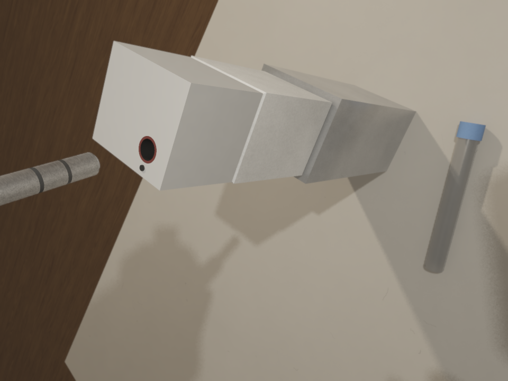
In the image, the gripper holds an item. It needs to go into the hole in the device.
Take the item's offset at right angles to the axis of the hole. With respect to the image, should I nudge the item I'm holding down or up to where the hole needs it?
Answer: up
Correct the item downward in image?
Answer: No
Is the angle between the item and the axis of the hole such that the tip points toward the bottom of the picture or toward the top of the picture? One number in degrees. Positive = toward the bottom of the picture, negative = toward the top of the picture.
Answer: -12
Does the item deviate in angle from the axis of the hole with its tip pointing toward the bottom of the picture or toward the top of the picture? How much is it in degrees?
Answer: up, 12°
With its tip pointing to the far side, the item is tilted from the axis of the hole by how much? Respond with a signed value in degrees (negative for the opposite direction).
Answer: 1
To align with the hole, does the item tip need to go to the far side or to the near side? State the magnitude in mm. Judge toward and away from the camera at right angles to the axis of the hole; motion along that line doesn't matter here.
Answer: 0 mm
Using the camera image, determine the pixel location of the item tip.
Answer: [94, 162]
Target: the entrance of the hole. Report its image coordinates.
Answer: [147, 149]
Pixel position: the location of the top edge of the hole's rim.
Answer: [146, 138]
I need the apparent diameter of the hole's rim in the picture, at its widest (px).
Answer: 22 px
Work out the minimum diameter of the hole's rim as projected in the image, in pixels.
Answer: 14 px
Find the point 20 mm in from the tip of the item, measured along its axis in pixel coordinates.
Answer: [22, 184]
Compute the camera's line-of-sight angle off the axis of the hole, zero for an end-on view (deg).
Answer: 51°
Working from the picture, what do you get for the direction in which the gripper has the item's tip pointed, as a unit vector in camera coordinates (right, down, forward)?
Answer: [0.57, -0.30, 0.76]
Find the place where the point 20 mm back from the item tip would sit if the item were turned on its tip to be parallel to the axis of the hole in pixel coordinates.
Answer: [18, 166]
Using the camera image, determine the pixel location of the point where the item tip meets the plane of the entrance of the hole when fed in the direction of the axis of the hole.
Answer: [148, 160]
